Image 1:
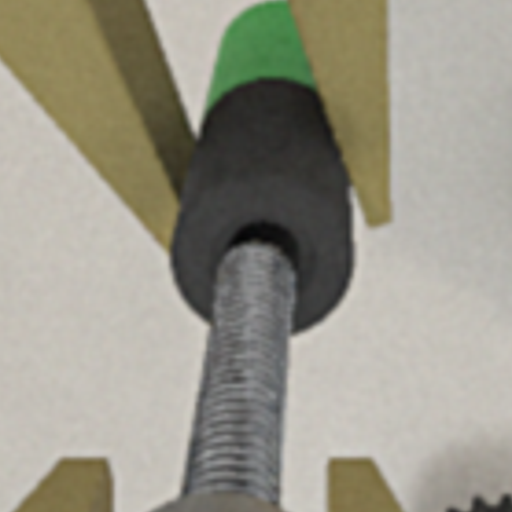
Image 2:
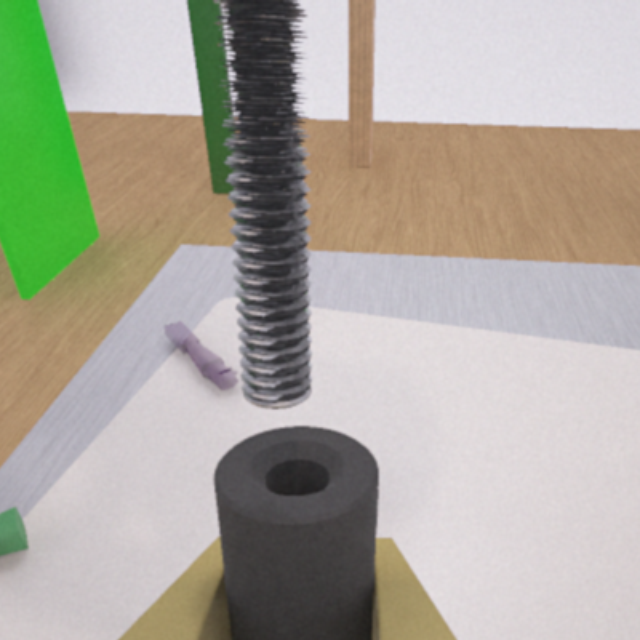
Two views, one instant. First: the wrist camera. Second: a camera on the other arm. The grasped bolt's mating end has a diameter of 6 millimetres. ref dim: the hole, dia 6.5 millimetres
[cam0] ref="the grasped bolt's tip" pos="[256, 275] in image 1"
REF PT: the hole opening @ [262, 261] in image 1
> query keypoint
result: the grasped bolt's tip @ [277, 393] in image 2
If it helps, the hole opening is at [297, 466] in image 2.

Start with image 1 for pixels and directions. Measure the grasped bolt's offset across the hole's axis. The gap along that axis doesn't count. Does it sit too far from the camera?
No.
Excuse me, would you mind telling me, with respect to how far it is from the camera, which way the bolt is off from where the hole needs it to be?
Too near the camera
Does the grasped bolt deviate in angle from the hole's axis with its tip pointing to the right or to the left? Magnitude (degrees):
0 degrees
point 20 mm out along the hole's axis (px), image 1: [250, 385]
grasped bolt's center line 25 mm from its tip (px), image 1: [234, 464]
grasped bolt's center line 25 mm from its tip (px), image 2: [263, 54]
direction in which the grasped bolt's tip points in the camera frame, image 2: [-0.03, 0.89, 0.46]
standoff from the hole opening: 9.9 mm
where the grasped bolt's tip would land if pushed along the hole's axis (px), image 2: [282, 488]
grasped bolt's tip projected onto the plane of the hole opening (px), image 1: [261, 222]
